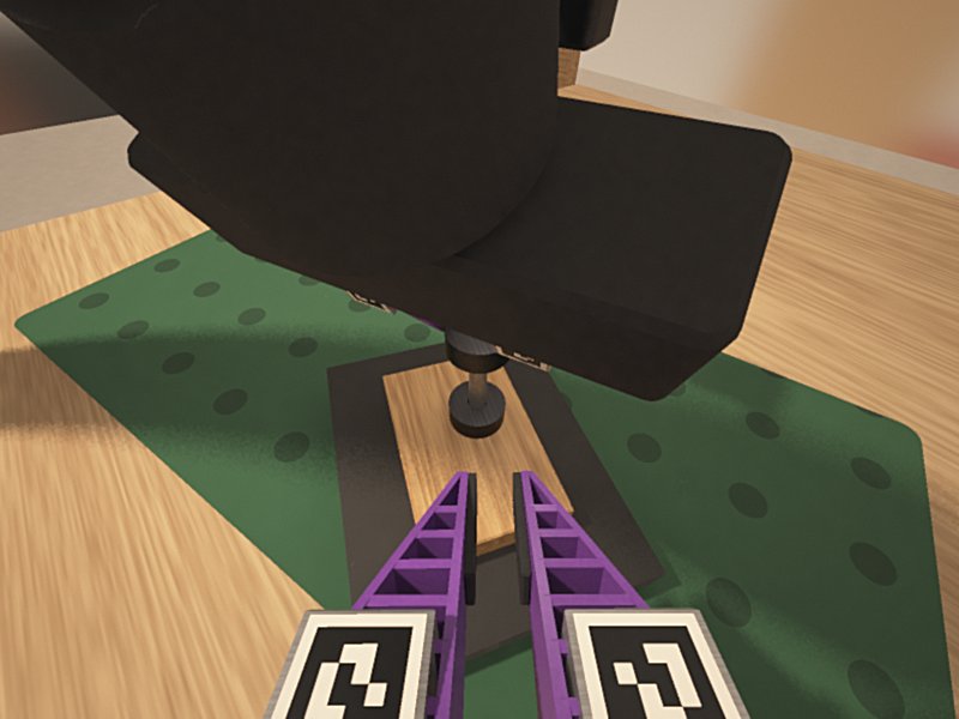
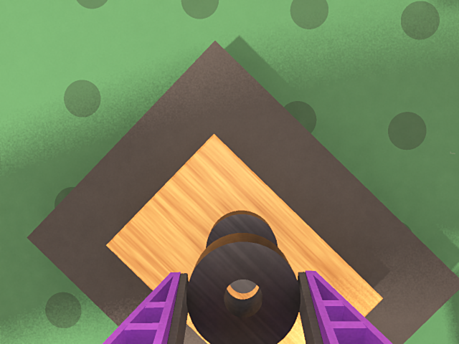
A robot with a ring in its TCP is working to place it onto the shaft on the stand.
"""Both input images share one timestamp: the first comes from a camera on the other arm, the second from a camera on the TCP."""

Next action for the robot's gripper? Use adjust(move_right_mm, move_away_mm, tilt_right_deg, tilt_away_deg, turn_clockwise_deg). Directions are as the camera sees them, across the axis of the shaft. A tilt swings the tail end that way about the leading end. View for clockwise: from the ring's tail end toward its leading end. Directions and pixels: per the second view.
adjust(0.3, 0.2, 0, 0, 0)
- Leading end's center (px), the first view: (478, 348)
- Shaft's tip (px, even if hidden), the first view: (478, 355)
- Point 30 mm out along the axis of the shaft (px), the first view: (480, 300)
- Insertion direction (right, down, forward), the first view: [-0.03, 0.67, 0.75]
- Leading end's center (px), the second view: (242, 282)
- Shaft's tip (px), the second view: (243, 279)
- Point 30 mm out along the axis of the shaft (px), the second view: (245, 328)
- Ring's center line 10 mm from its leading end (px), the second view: (243, 296)
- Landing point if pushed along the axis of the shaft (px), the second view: (242, 278)
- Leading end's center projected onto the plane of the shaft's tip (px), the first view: (478, 354)
